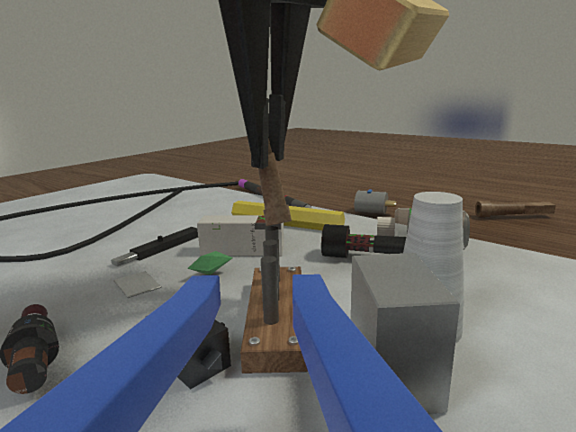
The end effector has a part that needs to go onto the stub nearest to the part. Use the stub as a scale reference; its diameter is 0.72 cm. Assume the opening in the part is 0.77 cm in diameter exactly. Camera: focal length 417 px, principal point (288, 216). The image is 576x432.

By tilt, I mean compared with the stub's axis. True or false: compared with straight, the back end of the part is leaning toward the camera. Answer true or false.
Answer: false
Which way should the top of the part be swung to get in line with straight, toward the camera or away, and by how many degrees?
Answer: Toward the camera, 19°
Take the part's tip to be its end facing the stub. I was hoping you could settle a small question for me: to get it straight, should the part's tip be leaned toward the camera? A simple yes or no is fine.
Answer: No
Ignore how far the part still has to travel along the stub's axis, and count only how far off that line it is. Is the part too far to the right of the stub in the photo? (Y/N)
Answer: Y
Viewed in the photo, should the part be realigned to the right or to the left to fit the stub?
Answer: Left
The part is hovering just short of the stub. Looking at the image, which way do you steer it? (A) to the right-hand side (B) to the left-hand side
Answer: B
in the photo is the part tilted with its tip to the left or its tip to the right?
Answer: right
